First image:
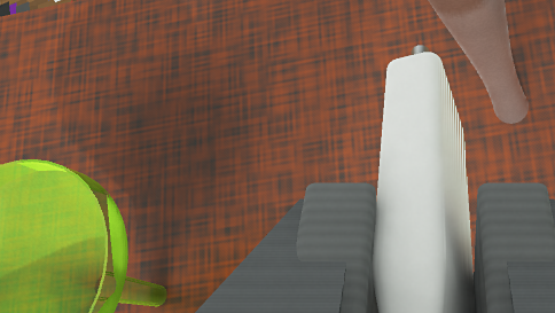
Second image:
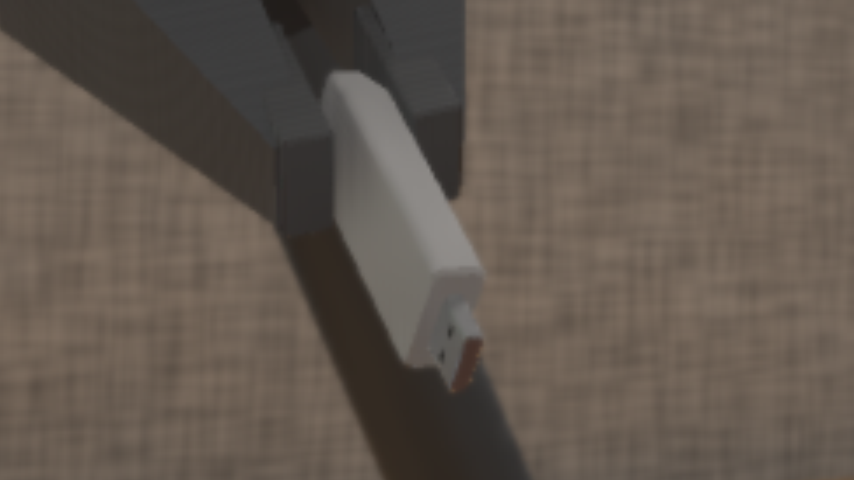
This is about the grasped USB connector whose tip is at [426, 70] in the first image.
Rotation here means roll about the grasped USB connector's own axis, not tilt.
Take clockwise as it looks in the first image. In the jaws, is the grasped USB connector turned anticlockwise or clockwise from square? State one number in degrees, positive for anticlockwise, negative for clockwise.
+16
